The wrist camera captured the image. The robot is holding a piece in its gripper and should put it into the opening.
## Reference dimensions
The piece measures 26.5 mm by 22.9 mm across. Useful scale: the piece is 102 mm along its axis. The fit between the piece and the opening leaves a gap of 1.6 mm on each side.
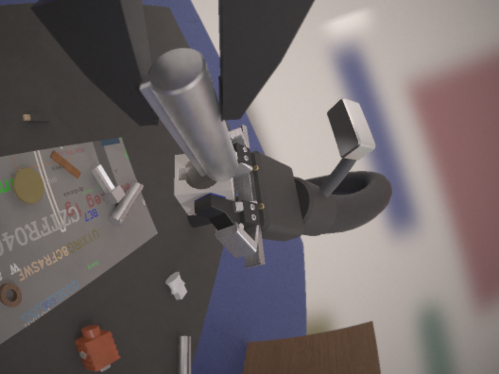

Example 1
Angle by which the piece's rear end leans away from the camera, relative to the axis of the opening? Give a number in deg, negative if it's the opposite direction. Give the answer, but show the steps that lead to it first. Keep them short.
If it were straight, the piece would be seen about 29° from end-on
It's seen about 23° from end-on
Its rear end leans 29 - 23 = 6° toward the camera, so its tip points away from the camera
Answer: -6
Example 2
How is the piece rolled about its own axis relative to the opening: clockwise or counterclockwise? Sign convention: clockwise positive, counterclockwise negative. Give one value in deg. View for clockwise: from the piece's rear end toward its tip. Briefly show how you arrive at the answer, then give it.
Across its tip, its midline runs from (204, 171) to (238, 160)
Matched to the opening, that would run from (204, 168) to (239, 163)
So it's rolled about 10° counterclockwise
Answer: -10
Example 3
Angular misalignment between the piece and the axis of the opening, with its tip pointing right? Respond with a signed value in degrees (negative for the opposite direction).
5
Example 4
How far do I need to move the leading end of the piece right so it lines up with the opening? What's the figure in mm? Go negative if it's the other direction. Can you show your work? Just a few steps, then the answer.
Tip at (221, 166), opening at (201, 171)
Gap along the axis ≈ 1.9 mm
Pushed straight in, it lands at (222, 167)
Its miss has a component of 20.4 px right
Scale that way ≈ 1.45 px/mm
Offset = 20.4 / 1.45 = 14.1 mm
Answer: -14.1
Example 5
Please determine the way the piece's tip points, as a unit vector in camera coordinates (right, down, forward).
[0.17, 0.41, 0.90]
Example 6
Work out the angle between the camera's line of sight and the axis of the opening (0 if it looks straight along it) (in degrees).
29
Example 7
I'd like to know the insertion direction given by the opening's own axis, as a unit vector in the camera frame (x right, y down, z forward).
[0.11, 0.52, 0.85]
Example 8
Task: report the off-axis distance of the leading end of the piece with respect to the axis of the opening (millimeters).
14.2
